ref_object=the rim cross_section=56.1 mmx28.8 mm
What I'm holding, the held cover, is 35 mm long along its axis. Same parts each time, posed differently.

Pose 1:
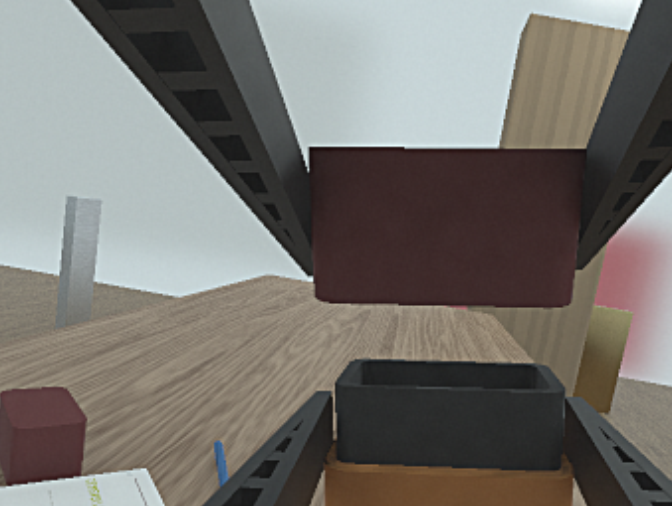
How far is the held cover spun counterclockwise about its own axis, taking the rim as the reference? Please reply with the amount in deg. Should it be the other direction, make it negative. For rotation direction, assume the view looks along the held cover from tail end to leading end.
+2

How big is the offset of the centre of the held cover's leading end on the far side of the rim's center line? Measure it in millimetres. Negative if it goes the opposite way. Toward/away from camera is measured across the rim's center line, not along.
0

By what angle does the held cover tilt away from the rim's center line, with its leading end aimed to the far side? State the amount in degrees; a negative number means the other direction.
+9
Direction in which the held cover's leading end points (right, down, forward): [-0.01, 0.96, 0.28]
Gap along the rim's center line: 23 mm

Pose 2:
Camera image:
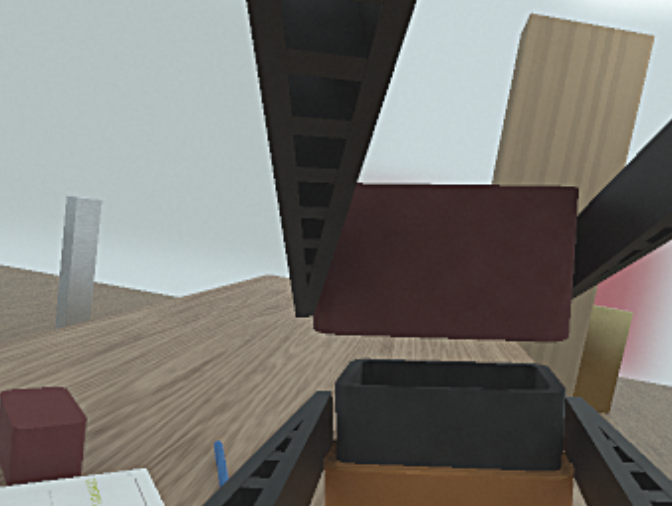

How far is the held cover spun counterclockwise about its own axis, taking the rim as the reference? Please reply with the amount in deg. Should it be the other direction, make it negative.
0

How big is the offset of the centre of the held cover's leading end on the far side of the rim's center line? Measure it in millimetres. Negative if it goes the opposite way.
0

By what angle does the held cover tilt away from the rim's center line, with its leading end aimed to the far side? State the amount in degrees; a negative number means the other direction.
+1
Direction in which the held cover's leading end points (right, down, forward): [-0.02, 0.99, 0.15]
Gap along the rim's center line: 13 mm

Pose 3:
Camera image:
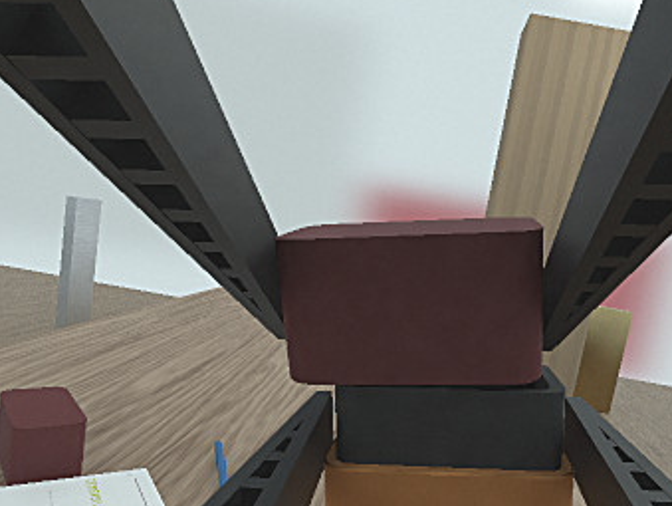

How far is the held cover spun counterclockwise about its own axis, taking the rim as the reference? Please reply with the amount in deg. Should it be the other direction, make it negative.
-3

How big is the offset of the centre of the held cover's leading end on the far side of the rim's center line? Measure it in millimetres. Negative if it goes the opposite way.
-1

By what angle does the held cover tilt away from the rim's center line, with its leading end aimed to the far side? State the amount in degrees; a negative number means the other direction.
+7
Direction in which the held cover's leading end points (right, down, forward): [0.05, 0.97, 0.24]
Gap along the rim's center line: 4 mm
